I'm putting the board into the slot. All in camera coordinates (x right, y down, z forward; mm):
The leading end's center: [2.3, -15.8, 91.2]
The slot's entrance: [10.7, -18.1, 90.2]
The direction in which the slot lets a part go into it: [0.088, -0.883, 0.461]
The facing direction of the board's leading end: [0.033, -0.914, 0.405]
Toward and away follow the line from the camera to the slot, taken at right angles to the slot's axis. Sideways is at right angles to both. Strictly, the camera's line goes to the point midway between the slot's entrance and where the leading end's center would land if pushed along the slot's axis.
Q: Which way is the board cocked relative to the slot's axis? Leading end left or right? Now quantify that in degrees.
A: 3 degrees left
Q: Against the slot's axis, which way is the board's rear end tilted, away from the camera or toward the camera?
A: away
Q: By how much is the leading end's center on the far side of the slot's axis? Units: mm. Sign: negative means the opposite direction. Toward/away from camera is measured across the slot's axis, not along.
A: 1.8
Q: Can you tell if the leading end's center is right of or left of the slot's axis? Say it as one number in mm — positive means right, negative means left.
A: -8.3
